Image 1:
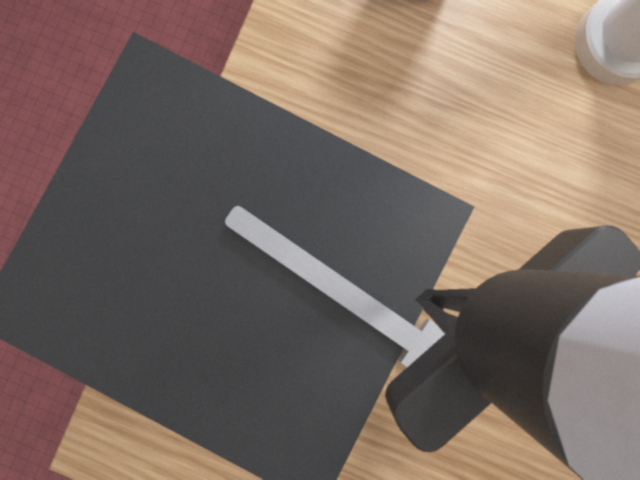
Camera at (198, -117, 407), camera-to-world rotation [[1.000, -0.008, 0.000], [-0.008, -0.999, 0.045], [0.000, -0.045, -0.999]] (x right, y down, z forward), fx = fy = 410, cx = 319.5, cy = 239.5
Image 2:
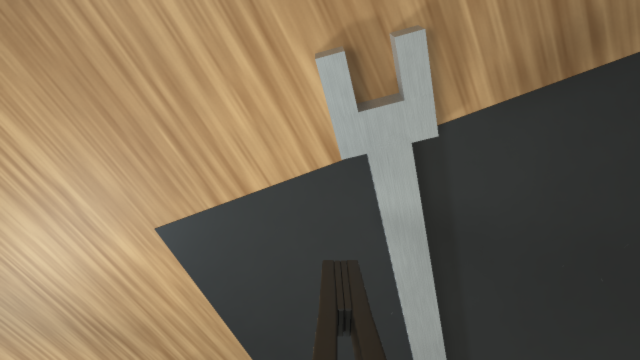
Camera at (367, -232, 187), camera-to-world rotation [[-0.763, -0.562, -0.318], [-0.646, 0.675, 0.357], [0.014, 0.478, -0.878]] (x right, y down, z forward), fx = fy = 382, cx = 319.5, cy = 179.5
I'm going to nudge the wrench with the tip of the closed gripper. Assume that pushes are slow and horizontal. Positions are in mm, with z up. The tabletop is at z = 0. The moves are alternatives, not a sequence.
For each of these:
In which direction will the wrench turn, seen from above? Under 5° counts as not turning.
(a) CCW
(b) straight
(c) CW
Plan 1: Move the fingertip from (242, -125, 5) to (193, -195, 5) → a
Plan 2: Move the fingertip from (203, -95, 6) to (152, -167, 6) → a
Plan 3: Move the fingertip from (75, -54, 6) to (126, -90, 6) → b
